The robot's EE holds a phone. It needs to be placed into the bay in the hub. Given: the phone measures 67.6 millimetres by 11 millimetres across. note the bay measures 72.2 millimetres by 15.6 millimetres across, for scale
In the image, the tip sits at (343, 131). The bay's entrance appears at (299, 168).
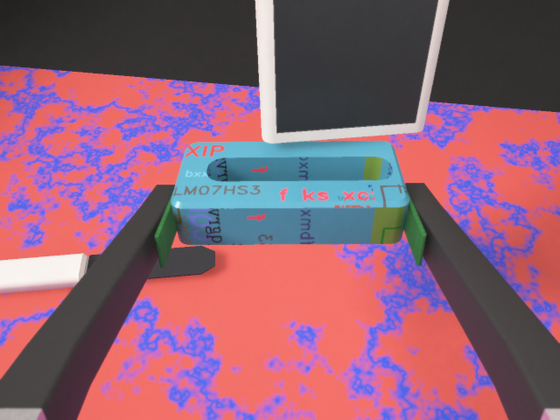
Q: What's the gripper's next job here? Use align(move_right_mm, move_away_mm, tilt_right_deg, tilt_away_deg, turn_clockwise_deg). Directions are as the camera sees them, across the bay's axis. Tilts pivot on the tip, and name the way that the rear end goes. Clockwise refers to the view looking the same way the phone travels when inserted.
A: align(-16.9, -21.7, 0, 0, 7)
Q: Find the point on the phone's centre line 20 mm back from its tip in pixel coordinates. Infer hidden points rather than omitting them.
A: (346, 87)
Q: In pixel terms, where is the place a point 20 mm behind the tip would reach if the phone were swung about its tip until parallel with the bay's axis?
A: (346, 87)
